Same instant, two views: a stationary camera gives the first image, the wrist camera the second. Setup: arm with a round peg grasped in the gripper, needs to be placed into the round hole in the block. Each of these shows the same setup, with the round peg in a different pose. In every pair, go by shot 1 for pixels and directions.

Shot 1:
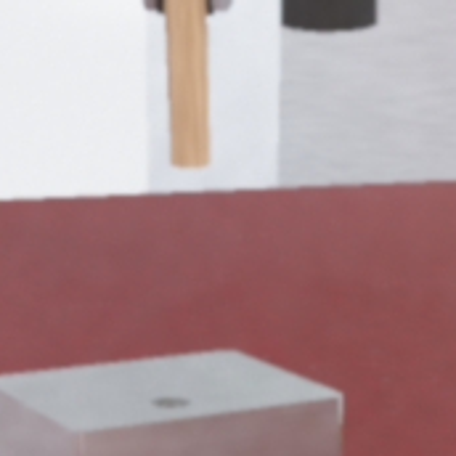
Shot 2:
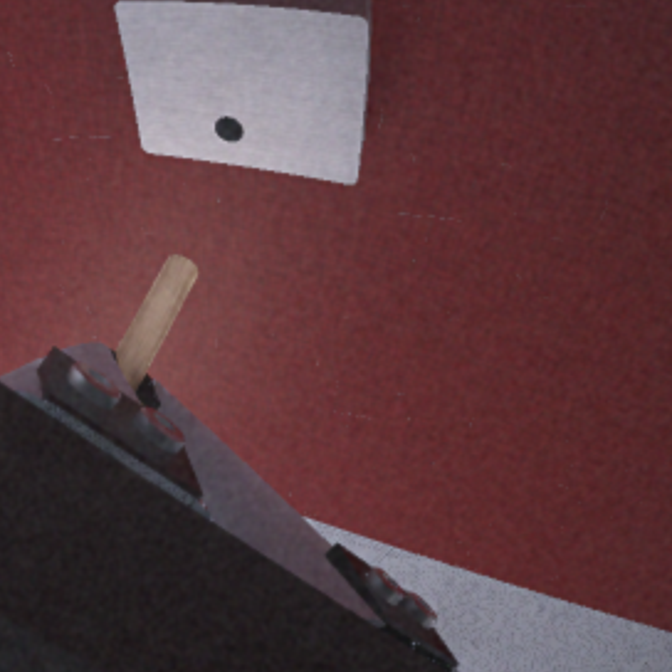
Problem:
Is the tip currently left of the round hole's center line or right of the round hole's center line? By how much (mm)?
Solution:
Right, 5 mm
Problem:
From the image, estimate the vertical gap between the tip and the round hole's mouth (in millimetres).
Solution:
62 mm

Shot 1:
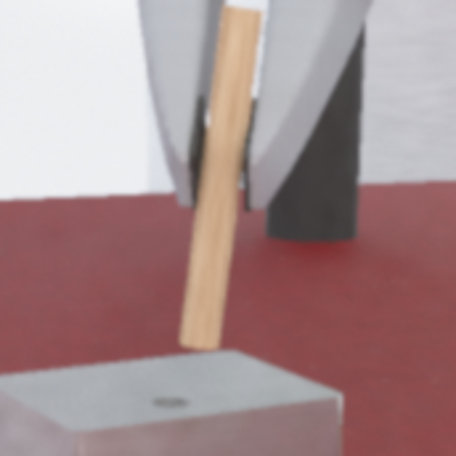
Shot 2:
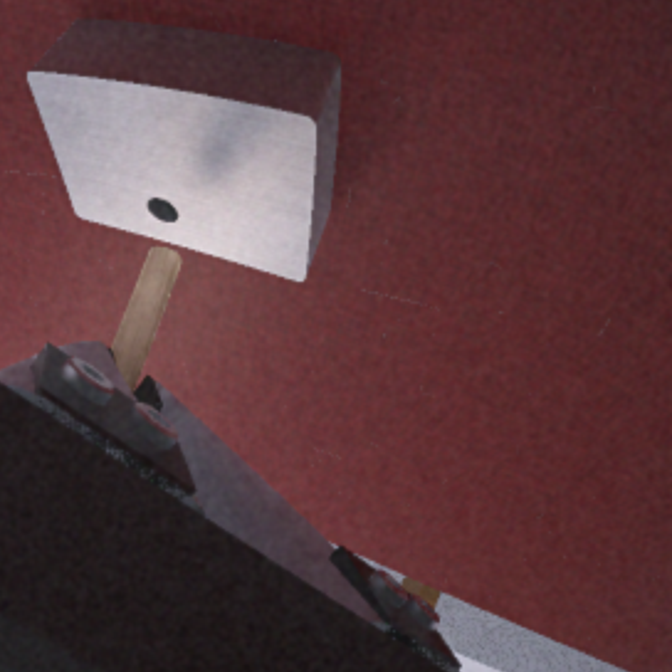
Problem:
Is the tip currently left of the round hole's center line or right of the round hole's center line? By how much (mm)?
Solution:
Right, 8 mm
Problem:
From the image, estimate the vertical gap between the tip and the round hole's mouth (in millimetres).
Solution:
15 mm

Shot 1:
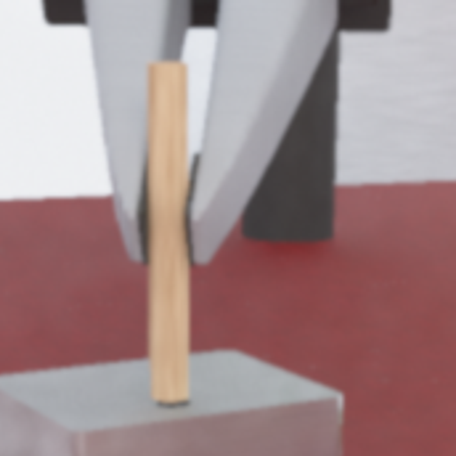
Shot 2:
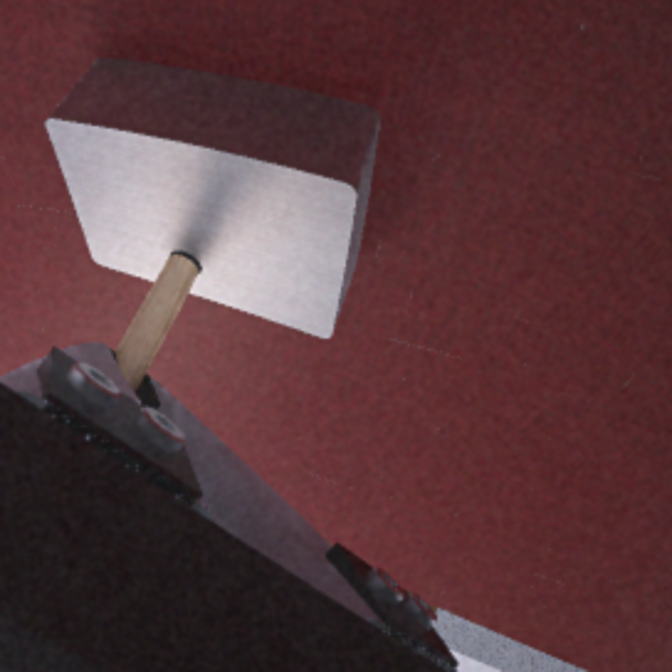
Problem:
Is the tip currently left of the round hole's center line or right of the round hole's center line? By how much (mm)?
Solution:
0 mm
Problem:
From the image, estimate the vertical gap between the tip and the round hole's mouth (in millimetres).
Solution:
2 mm
